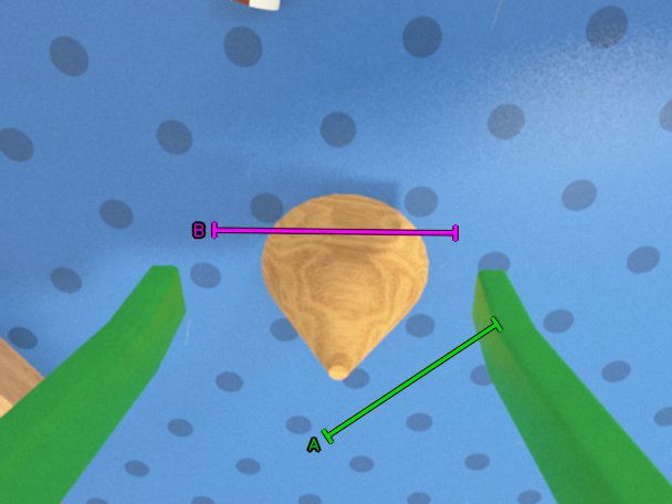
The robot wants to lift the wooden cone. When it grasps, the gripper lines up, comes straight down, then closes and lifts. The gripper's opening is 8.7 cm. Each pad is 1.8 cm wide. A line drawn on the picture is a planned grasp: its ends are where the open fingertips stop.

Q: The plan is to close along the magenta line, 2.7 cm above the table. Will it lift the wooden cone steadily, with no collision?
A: No.
